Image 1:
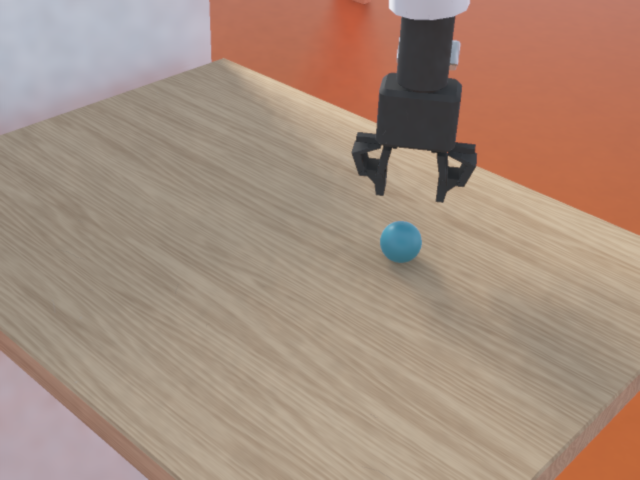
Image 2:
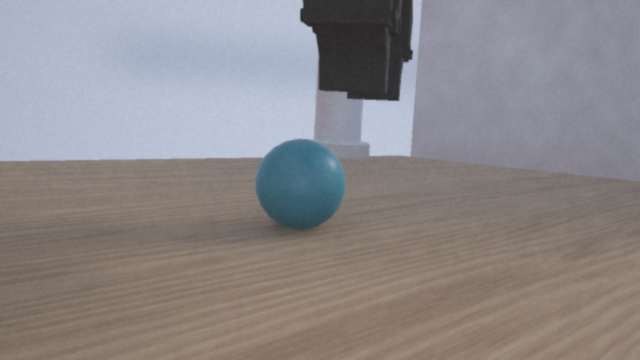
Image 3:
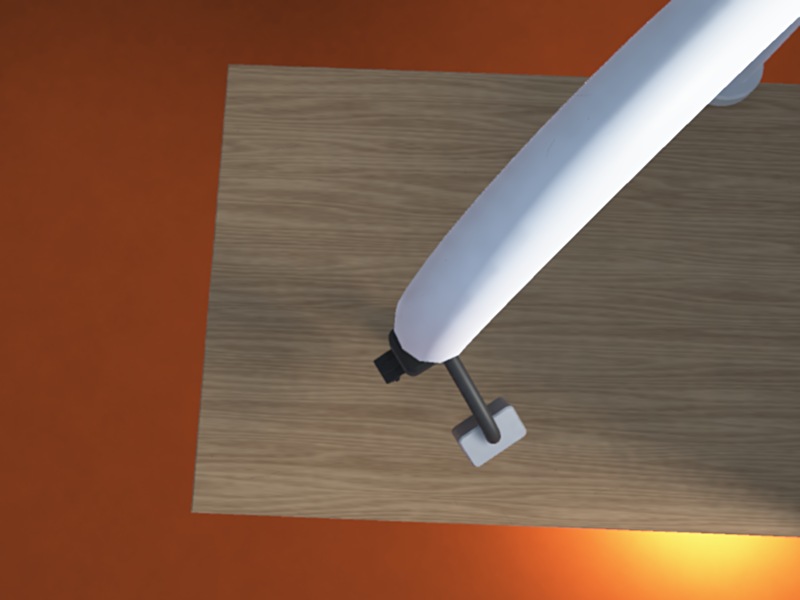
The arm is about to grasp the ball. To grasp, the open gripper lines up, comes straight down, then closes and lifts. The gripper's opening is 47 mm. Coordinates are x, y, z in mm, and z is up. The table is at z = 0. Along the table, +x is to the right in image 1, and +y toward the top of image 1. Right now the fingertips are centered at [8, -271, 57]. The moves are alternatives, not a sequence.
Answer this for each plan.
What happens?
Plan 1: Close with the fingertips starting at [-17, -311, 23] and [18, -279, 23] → It's held firmly, and lifts cleanly.
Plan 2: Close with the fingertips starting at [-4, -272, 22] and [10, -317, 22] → It's held firmly, and lifts cleanly.
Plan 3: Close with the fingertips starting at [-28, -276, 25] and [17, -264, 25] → It slips out as the fingers close.
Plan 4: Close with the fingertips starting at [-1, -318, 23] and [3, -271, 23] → It's held firmly, and lifts cleanly.
